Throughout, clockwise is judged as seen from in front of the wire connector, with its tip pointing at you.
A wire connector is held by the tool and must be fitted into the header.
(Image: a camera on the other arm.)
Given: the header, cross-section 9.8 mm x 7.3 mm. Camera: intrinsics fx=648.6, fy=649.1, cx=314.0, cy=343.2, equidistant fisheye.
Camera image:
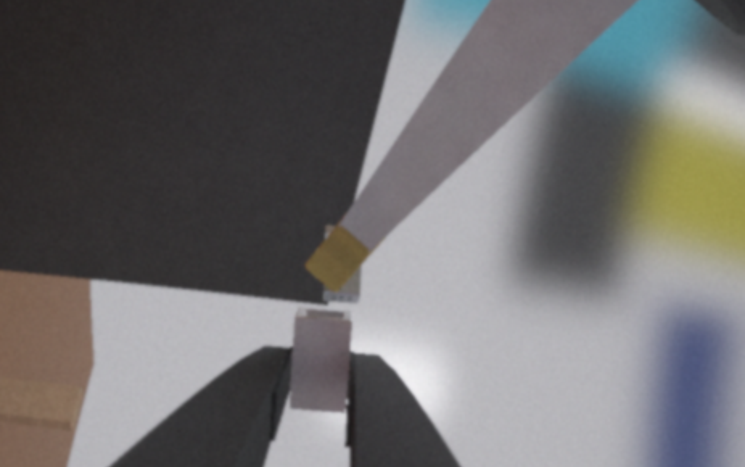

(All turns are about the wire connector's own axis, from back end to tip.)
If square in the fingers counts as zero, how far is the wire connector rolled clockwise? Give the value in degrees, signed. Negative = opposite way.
32
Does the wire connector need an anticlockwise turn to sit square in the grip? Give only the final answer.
yes
